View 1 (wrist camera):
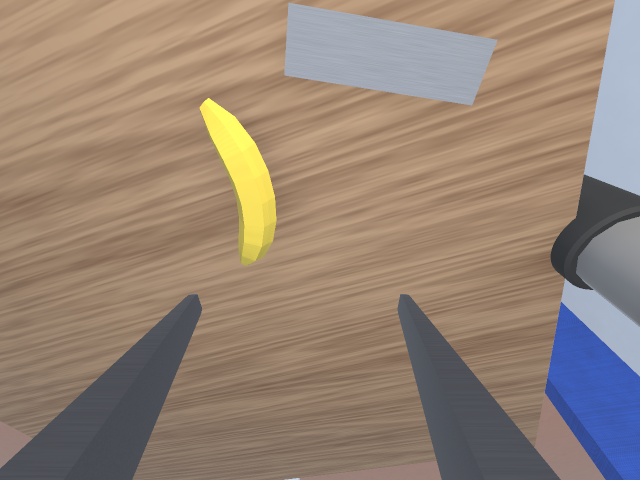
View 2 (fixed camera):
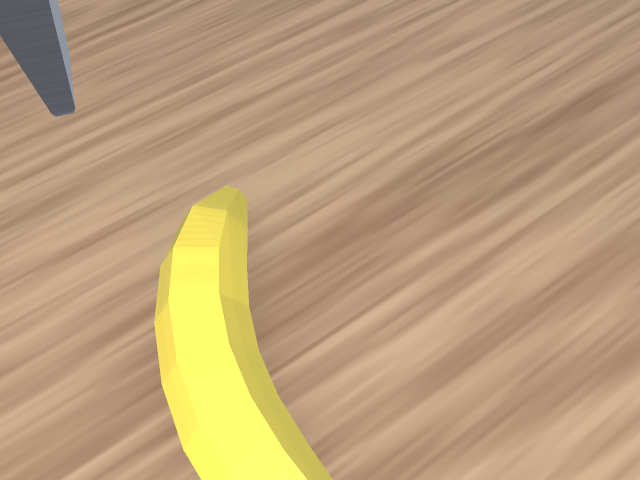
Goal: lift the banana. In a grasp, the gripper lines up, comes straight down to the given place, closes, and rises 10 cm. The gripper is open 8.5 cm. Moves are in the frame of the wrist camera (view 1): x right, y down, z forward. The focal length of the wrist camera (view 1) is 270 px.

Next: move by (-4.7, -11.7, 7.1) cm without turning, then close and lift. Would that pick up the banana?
No

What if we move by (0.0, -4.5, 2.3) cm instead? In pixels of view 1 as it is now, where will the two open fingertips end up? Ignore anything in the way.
(219, 203) and (385, 203)

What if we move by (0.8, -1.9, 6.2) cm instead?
(253, 250) and (383, 250)

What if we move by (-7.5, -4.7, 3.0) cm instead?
(85, 202) and (243, 201)
